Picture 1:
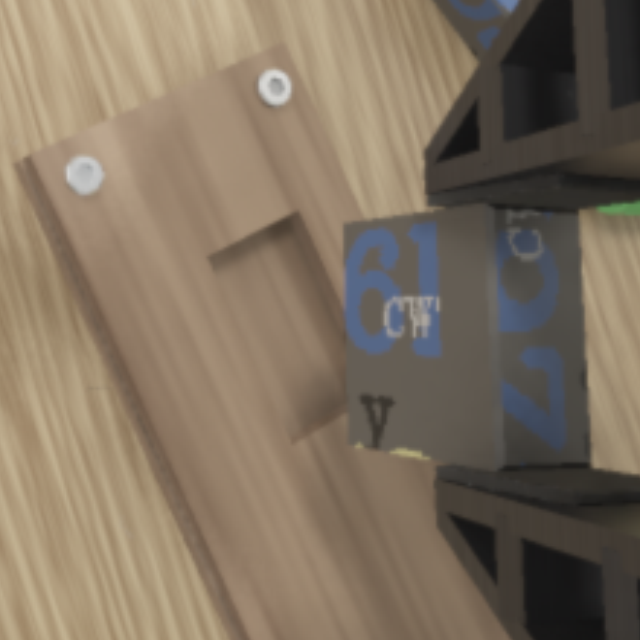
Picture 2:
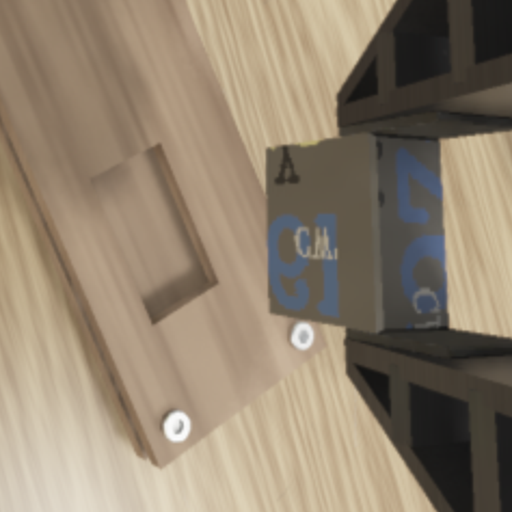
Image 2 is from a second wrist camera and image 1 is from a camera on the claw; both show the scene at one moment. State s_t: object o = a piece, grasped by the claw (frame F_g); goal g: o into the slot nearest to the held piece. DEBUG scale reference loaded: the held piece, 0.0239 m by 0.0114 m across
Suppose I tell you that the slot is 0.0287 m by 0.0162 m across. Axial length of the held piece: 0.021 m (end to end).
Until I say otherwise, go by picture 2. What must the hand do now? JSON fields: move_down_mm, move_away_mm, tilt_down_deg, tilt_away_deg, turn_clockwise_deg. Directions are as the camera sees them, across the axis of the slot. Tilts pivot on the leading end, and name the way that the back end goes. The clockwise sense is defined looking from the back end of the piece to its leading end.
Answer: {"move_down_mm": 1.1, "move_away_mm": -6.3, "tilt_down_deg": 0, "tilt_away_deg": 3, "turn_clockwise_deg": -27}

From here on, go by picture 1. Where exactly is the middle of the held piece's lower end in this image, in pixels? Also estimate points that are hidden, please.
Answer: (384, 333)

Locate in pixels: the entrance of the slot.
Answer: (295, 325)

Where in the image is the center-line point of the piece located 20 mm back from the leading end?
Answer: (530, 335)

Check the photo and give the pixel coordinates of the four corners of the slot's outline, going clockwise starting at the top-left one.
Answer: (207, 256), (298, 209), (381, 391), (292, 445)

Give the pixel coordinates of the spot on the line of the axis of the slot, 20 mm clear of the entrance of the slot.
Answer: (384, 325)

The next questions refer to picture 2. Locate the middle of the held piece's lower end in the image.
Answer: (296, 230)

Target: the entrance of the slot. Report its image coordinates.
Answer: (156, 232)

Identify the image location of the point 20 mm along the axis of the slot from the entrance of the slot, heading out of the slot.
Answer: (225, 235)

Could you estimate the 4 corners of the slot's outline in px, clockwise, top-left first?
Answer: (89, 178), (160, 142), (219, 283), (152, 325)

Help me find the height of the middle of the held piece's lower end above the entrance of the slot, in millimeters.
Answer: 29 mm

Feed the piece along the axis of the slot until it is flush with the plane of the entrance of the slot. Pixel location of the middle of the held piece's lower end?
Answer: (186, 227)

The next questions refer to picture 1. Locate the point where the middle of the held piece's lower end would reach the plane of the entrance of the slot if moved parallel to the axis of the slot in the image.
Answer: (255, 331)

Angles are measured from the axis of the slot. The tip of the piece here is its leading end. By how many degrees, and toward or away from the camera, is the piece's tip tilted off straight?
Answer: 3.4 degrees, toward the camera.

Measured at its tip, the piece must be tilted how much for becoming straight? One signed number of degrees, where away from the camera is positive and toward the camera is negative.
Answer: +3.4°
